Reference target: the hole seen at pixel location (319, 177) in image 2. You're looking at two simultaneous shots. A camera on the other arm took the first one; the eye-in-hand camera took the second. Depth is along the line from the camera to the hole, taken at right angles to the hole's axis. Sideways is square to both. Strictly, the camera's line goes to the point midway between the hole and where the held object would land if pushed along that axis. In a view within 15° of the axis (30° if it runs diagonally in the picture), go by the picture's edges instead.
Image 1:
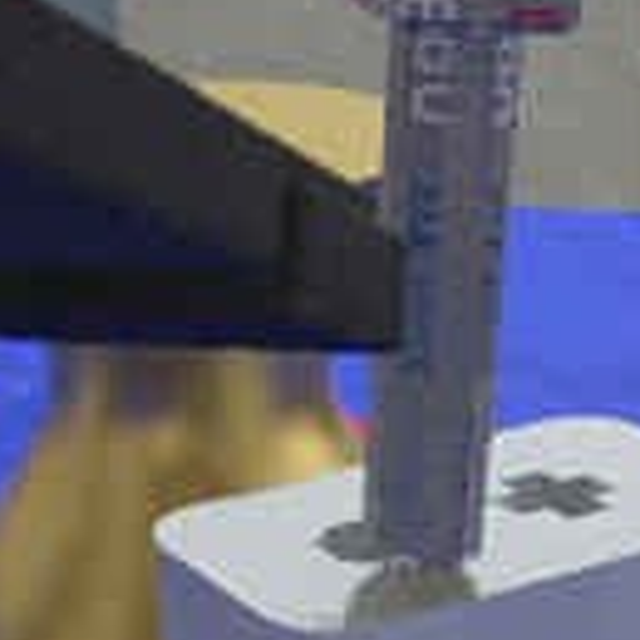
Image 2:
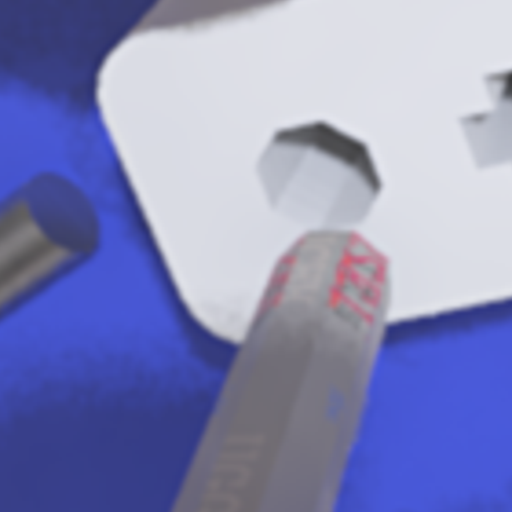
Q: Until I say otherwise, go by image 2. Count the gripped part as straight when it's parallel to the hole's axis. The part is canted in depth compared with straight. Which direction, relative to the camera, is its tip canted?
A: Away from the camera

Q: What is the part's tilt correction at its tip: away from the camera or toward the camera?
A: The tip needs 4.3° toward the camera.

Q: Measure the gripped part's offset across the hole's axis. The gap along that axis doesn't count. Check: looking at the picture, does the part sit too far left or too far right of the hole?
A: Too far right

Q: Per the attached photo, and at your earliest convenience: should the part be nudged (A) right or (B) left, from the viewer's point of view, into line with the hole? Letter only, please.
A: B

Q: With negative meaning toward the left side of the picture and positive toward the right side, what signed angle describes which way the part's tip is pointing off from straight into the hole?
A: -3.7°

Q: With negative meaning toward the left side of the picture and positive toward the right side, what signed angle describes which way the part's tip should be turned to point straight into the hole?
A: +3.7°

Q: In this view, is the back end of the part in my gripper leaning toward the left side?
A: No

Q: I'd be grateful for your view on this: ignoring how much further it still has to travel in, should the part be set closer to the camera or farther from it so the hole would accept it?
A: closer

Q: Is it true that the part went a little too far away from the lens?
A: Yes
